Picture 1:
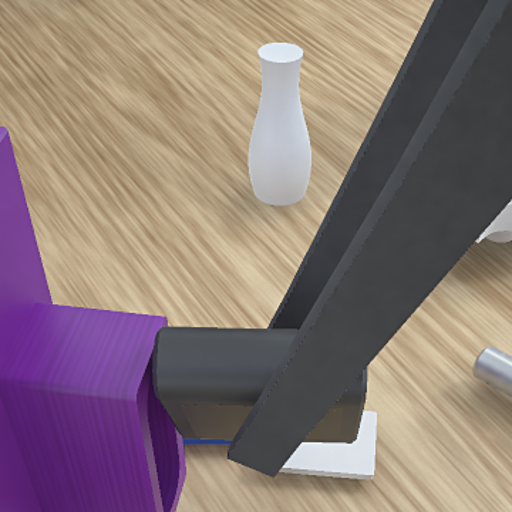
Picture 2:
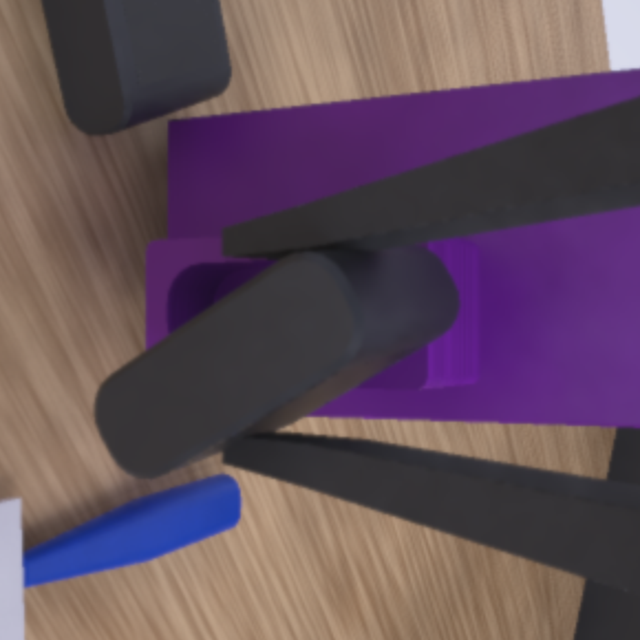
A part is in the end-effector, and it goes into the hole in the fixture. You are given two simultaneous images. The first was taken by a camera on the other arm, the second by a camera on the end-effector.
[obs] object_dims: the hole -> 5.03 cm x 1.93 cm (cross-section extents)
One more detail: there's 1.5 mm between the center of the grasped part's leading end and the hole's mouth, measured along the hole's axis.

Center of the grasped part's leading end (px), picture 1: x=170, y=387
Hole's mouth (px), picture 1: x=165, y=440
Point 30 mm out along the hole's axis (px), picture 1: x=277, y=454
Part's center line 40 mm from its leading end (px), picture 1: x=328, y=391
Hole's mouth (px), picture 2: x=277, y=310
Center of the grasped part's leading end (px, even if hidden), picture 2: x=341, y=340
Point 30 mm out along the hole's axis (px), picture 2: x=197, y=305
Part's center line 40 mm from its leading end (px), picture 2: x=242, y=365
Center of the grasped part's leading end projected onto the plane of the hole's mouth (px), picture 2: x=345, y=340
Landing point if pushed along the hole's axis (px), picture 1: x=164, y=386

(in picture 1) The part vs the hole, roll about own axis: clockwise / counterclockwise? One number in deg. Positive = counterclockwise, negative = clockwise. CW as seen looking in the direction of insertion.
+29

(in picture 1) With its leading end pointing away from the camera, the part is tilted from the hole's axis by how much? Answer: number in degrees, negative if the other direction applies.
-3

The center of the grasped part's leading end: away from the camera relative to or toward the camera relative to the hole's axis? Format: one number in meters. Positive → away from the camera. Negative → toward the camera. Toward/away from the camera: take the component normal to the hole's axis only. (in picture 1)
-0.006

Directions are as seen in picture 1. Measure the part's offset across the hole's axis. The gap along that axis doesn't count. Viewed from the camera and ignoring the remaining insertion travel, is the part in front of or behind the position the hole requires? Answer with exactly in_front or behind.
in_front

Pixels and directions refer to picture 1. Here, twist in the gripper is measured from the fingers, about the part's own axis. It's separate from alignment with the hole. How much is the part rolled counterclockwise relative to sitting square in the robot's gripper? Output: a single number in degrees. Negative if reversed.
+29

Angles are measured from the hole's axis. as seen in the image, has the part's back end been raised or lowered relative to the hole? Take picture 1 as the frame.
it's been raised.

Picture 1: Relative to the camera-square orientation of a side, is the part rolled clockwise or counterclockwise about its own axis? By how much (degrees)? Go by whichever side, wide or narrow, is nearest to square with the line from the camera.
Clockwise, 17°
